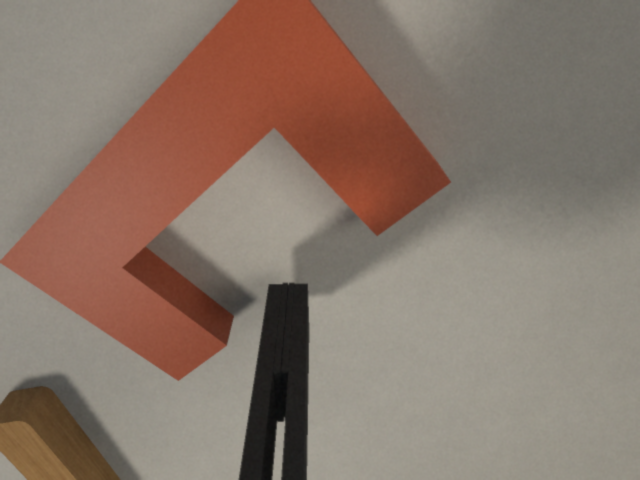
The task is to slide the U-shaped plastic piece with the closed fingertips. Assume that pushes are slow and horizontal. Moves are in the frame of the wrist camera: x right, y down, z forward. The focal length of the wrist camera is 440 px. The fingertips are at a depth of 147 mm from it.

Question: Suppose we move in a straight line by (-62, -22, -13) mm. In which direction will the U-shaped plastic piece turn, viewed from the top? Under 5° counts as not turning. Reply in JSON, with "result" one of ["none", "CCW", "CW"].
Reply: {"result": "CW"}

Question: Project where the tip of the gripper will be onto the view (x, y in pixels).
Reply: (83, 240)

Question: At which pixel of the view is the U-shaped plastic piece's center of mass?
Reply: (202, 196)

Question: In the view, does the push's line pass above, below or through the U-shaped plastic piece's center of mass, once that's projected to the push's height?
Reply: Below it
